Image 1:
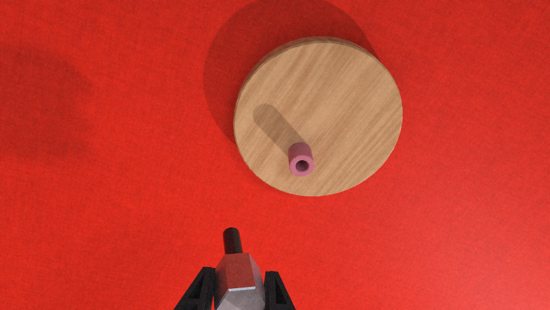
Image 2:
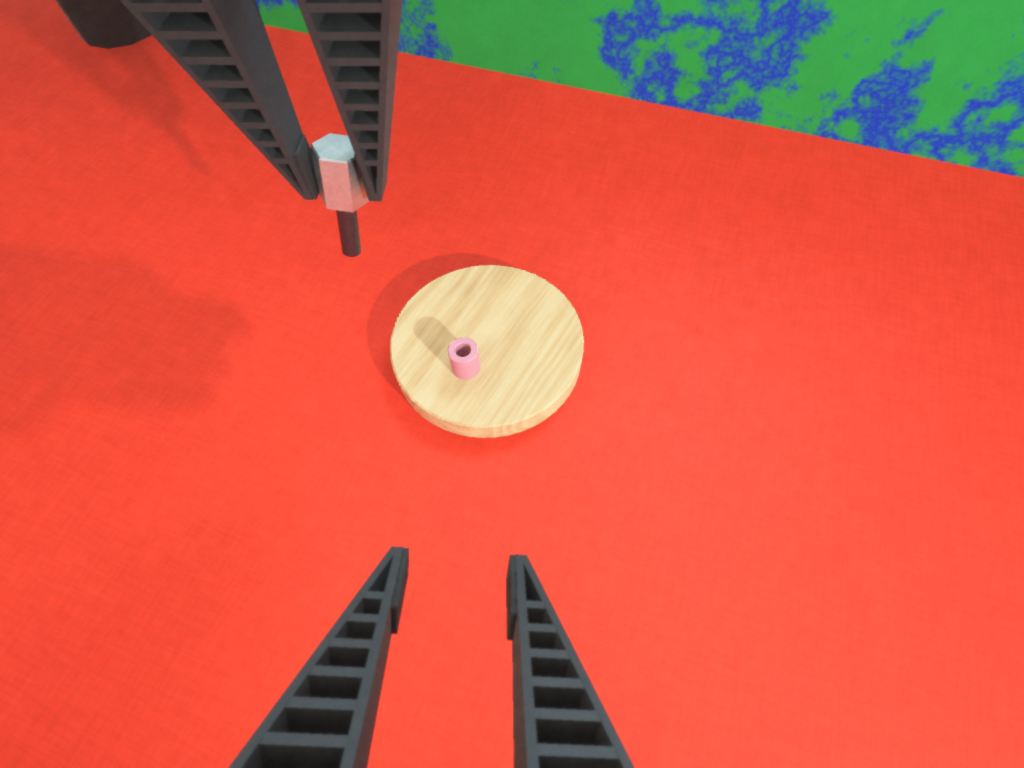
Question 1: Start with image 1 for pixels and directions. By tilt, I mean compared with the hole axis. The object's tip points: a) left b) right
a

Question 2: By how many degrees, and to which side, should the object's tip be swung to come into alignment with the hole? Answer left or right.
9 degrees, right

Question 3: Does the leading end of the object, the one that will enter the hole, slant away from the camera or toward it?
away

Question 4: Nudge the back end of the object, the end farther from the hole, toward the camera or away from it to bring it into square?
Away from it

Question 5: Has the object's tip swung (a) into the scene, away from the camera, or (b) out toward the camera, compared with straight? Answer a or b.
a

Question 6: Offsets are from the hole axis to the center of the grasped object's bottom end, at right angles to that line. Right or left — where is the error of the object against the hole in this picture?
Left

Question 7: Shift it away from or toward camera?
Away

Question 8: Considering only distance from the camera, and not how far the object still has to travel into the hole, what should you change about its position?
Move it farther from the camera

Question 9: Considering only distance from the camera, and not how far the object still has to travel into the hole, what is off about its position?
It is too close to the camera
